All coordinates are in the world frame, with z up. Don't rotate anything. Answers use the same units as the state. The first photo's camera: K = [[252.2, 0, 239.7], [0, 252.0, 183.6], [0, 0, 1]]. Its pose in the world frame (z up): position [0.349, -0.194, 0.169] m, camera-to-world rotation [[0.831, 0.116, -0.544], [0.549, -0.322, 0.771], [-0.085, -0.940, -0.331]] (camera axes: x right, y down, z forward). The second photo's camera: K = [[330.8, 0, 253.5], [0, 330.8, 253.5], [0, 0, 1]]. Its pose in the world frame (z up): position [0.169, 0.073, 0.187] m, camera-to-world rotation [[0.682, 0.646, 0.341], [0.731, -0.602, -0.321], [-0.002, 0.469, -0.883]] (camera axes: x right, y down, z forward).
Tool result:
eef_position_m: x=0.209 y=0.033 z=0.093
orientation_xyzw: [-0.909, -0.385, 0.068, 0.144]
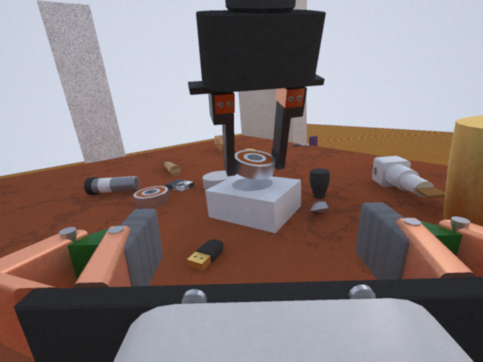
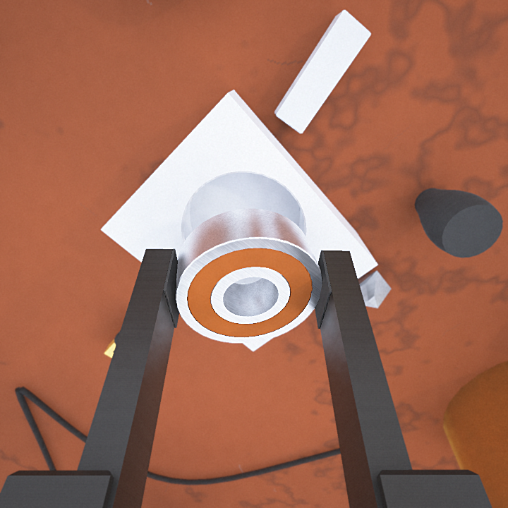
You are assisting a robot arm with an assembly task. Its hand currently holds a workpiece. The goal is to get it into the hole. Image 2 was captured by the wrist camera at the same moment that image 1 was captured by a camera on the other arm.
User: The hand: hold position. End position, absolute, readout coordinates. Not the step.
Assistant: x=0.209 y=0.033 z=0.093
